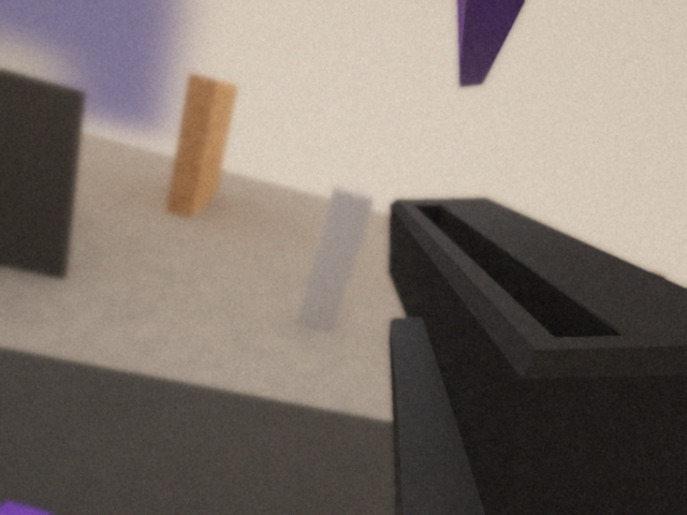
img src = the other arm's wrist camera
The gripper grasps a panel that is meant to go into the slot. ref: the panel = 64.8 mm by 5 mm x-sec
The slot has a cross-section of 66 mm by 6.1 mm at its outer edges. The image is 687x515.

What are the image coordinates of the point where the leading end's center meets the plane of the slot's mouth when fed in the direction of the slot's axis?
(467, 246)

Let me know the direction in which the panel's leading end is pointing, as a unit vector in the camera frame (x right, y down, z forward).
[0.09, 0.97, 0.22]

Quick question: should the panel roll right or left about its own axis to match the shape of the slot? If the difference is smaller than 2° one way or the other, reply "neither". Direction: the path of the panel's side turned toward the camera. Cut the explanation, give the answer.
Right

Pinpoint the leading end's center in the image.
(479, 59)

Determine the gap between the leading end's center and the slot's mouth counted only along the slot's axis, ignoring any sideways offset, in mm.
26.9

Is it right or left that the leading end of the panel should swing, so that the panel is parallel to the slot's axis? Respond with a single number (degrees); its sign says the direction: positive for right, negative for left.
-4.9

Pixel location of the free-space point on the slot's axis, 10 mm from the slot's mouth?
(476, 178)

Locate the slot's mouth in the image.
(472, 240)

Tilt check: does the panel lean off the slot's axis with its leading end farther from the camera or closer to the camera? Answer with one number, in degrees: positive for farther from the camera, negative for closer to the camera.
-2.0

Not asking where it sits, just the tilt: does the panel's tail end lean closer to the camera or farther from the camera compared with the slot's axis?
Farther

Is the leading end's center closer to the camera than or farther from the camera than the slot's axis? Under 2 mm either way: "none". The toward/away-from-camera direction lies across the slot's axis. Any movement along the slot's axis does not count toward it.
Closer

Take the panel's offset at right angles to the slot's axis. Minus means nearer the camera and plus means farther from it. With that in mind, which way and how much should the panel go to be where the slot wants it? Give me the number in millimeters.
+3.6 mm

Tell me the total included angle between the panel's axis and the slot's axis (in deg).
5.3
